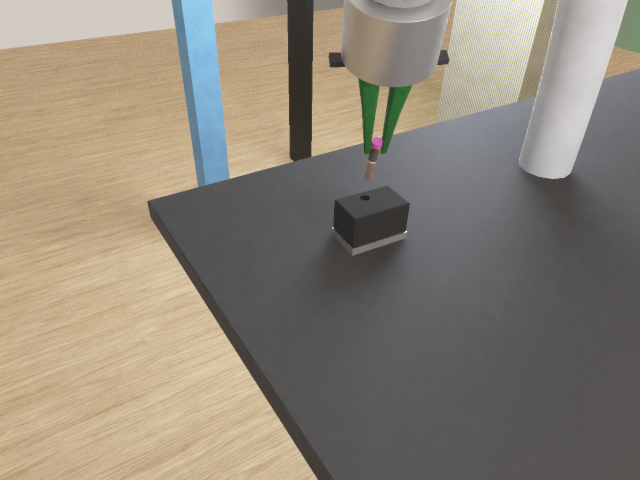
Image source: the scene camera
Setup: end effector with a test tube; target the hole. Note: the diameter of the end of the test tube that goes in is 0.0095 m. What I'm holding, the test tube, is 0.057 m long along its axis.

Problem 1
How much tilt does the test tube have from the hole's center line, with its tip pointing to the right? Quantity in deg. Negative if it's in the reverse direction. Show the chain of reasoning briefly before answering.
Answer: Tip at (367,177)
50 mm back along its center line: (375,146)
If it were straight, that would be at (371,136)
The difference has a component of 5.2 px to the right
At about 0.95 px/mm, that's 5.2 / 0.95 = 5.5 mm
Its tail end leans asin(5.5 / 50) = 6° that way, so its tip points to the left
Final answer: -6
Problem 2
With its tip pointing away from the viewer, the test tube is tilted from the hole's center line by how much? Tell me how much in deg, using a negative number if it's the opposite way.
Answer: 19
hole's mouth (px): (364,197)
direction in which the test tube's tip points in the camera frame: [-0.10, 0.54, 0.84]
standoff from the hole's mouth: 31.3 mm
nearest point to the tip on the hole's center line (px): (366,174)
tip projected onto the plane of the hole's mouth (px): (365,200)
